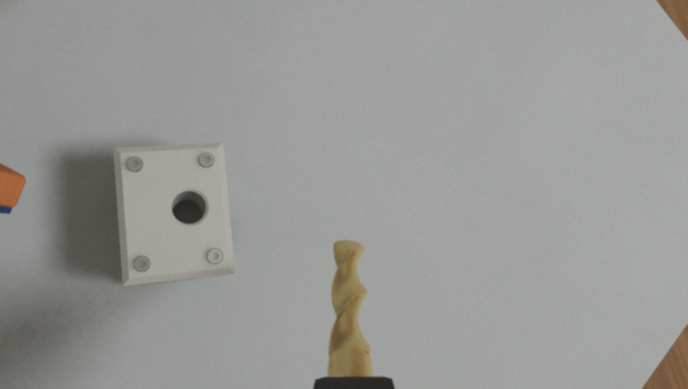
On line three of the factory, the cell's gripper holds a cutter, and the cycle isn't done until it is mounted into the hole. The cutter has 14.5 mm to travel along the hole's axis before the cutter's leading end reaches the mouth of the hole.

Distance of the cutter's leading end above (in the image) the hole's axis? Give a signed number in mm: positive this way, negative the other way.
-11.4
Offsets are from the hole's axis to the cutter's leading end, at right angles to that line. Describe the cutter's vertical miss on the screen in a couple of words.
Too far down
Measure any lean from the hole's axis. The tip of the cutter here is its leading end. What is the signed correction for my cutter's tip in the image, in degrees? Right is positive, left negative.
-14°
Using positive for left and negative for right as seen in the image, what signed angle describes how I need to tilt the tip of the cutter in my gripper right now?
14°
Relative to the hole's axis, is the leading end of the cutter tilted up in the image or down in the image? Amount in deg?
Up, 30°
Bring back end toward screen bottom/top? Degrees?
Toward screen top, 30°
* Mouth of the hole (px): (188, 207)
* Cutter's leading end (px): (349, 246)
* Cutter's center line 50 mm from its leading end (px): (350, 361)
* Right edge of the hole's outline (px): (206, 207)
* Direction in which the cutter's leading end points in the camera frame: [0.00, -0.38, 0.93]
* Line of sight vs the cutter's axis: 27°
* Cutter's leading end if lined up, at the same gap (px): (190, 201)
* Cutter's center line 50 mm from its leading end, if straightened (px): (420, 235)
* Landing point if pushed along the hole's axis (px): (335, 248)
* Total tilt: 34°
